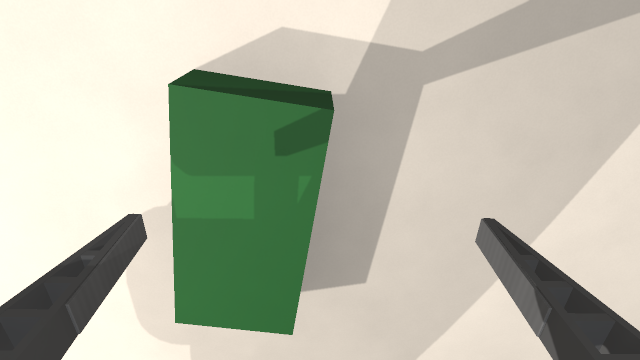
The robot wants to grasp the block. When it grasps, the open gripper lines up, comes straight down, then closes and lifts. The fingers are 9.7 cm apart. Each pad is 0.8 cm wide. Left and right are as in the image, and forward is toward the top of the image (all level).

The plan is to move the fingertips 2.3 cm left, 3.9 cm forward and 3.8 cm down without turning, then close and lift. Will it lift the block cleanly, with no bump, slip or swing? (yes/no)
no

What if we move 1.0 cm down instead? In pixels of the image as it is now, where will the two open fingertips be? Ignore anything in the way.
(159, 207) and (464, 211)

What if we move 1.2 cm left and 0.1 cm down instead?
(106, 224) and (437, 228)

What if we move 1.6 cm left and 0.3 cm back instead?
(91, 234) and (422, 237)

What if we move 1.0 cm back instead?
(151, 252) and (471, 255)

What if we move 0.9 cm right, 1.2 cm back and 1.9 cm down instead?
(200, 225) and (474, 228)

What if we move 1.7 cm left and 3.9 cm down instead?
(142, 169) and (394, 172)
